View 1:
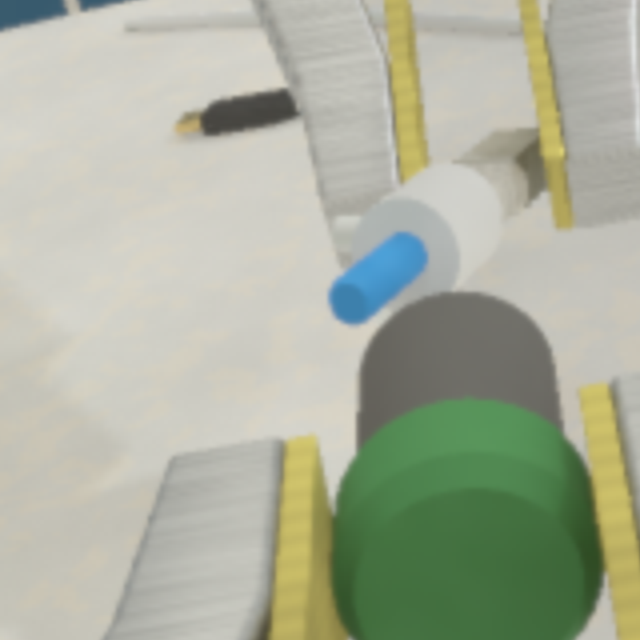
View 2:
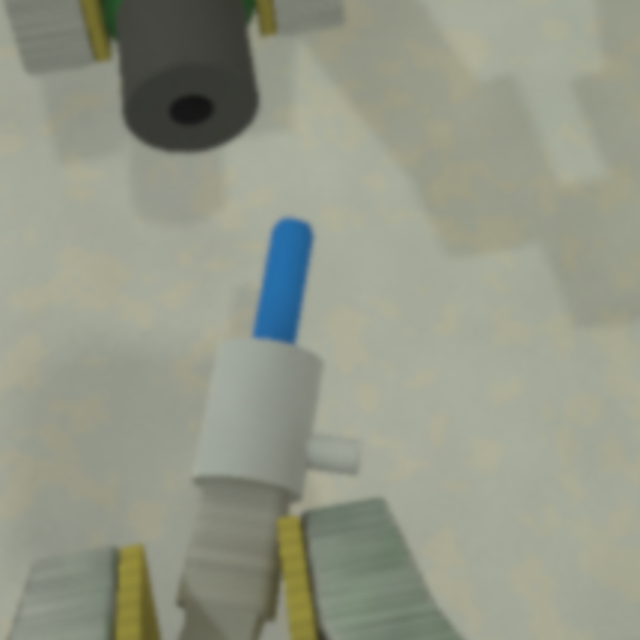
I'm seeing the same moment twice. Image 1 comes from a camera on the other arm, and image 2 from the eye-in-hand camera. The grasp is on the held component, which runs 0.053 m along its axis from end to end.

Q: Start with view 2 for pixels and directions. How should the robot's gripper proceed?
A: Swing the held component's tail end 18 degrees right and 17 degrees towards the camera, pivoting on its tip. Shift the held component 9.2 mm left and 1.8 mm towards the camera. Then push it straight in.
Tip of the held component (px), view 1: [347, 303]
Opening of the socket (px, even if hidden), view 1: [457, 377]
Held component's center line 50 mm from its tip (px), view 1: [519, 160]
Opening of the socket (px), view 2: [191, 110]
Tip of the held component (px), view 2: [294, 224]
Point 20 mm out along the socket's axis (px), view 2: [208, 254]
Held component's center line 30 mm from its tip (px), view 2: [241, 521]
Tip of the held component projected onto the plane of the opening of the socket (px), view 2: [274, 109]
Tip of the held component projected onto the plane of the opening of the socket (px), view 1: [343, 419]
